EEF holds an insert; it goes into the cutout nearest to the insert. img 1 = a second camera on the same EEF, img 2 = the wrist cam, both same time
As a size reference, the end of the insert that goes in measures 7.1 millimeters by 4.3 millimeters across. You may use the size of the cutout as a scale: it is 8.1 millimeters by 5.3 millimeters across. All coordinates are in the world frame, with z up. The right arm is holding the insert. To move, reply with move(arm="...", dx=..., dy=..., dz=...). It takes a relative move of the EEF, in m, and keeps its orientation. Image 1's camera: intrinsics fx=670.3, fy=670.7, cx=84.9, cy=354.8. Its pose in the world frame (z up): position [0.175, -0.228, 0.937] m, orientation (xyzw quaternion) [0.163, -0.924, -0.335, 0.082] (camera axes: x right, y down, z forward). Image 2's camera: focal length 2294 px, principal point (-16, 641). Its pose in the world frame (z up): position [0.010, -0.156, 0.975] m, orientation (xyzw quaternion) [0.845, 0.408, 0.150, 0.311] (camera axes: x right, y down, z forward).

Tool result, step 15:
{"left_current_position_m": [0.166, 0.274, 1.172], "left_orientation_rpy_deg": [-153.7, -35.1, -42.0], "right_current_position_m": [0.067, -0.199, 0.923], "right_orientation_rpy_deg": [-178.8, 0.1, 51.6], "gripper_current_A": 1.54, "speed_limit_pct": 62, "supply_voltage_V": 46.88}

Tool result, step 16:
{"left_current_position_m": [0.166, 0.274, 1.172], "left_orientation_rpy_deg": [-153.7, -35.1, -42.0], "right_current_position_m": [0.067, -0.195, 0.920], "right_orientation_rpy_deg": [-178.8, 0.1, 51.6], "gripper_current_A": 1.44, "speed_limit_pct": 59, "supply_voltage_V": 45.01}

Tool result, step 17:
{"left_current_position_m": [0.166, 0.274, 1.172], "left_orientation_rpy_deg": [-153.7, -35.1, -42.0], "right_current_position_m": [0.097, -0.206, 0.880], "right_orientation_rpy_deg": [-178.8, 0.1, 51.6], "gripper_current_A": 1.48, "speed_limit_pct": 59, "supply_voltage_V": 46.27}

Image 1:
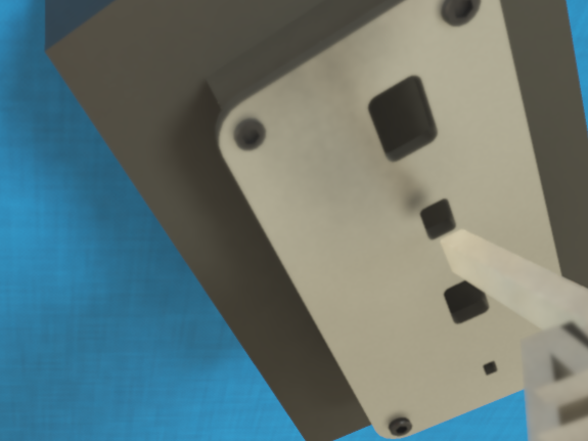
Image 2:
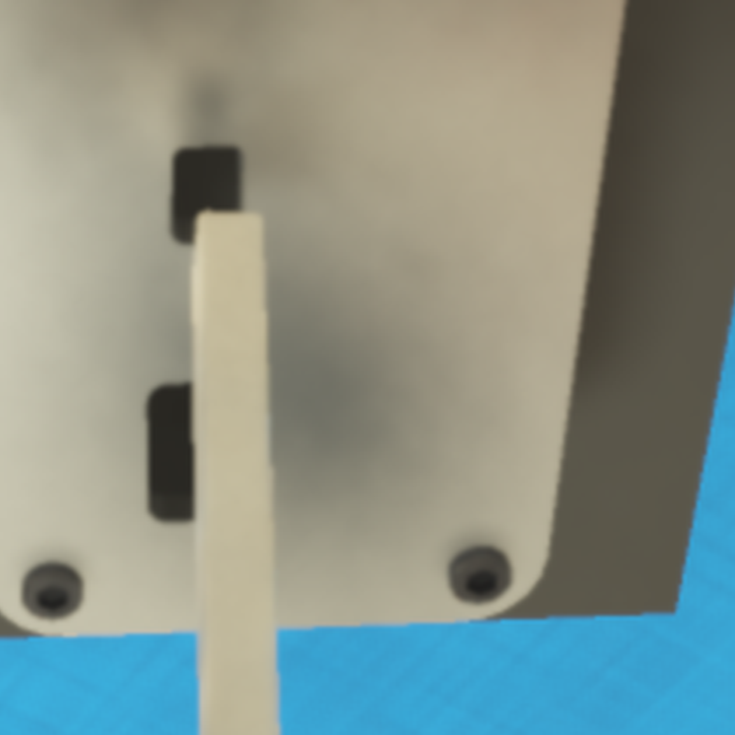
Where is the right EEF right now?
[0.097, -0.206, 0.880]

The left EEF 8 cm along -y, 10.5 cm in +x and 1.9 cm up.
move(arm="left", dx=0.105, dy=-0.080, dz=0.019)
